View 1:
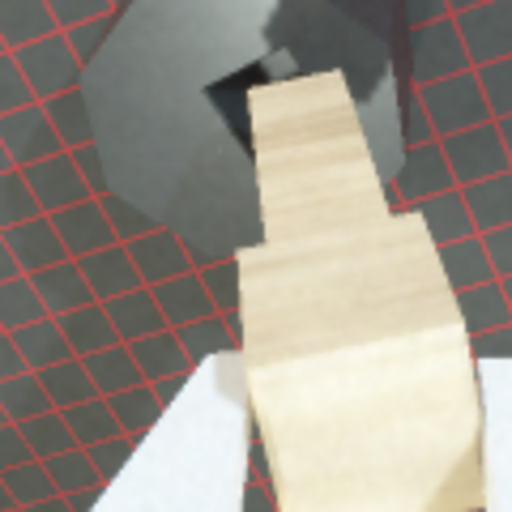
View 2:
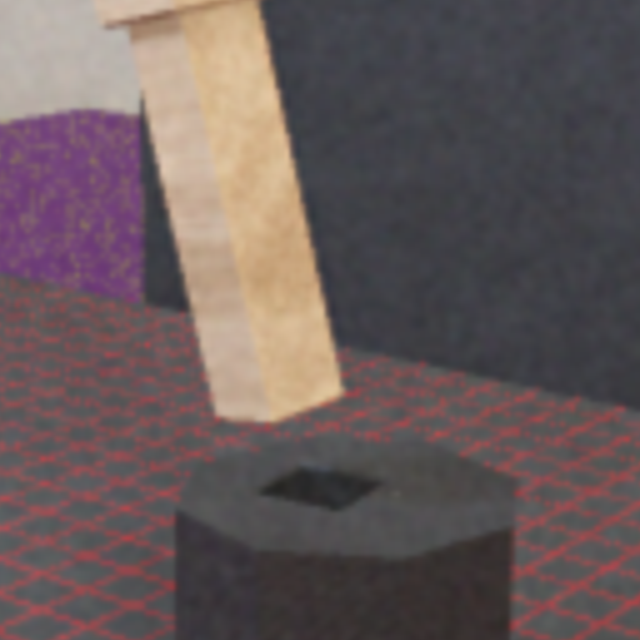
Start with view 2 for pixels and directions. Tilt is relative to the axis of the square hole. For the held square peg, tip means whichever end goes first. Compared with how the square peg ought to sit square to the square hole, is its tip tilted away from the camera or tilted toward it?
Toward it
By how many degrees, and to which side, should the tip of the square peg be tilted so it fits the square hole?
13° to the left
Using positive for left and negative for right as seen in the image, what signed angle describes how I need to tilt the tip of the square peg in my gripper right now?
13°
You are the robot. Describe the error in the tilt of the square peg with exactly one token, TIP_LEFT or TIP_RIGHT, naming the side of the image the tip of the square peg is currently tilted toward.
TIP_RIGHT
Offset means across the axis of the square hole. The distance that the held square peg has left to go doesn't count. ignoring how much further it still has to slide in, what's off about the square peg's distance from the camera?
it's too far
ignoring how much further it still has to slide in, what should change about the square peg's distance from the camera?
make it closer
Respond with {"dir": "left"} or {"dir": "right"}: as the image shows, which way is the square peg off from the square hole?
{"dir": "left"}
